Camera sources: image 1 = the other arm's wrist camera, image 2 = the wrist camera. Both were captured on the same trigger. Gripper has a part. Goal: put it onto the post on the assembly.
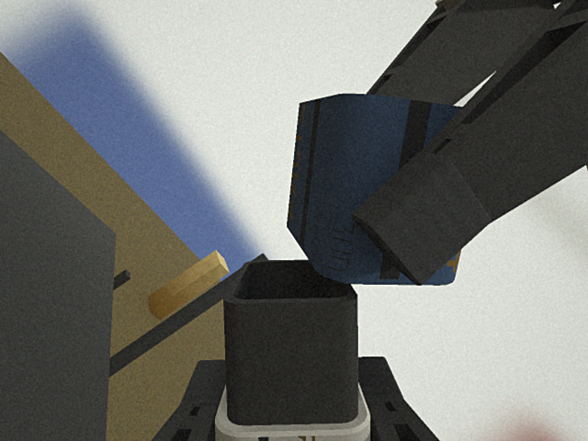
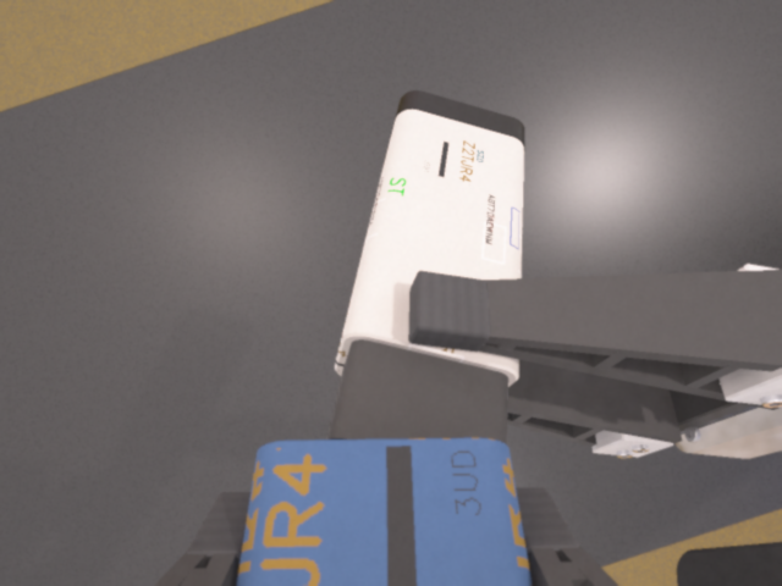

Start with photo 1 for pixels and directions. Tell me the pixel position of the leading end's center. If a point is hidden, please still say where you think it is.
(357, 248)
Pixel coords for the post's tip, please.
(290, 276)
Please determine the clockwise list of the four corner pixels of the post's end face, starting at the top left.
(245, 260), (334, 259), (361, 301), (219, 304)
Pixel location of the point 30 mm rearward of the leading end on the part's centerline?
(377, 123)
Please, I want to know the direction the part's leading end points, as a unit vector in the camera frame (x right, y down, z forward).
[-0.11, 0.96, 0.24]
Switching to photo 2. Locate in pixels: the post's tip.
(408, 467)
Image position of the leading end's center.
(383, 467)
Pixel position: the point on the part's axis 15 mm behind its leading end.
(384, 557)
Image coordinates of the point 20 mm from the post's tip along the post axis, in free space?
(394, 568)
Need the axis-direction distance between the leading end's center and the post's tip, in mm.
5 mm
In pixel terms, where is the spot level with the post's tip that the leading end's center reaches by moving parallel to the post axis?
(388, 442)
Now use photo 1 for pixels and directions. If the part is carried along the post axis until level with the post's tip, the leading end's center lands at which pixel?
(357, 267)
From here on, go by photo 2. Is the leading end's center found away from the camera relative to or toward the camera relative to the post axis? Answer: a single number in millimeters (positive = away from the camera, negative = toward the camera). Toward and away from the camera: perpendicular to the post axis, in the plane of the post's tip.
-18
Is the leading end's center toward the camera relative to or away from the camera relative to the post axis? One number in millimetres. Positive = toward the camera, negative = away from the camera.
18
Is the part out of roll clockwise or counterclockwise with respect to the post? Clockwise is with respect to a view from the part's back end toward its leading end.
counterclockwise
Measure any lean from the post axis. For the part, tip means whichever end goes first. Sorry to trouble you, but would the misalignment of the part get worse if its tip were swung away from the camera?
Yes
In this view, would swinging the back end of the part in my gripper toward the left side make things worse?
No
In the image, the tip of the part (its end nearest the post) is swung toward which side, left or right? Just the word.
left
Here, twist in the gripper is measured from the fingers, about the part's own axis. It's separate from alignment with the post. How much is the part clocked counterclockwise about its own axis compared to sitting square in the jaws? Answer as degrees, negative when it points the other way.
0
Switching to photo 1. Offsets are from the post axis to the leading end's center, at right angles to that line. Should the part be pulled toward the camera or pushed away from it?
pulled
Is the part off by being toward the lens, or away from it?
Away from the lens, 10 mm.
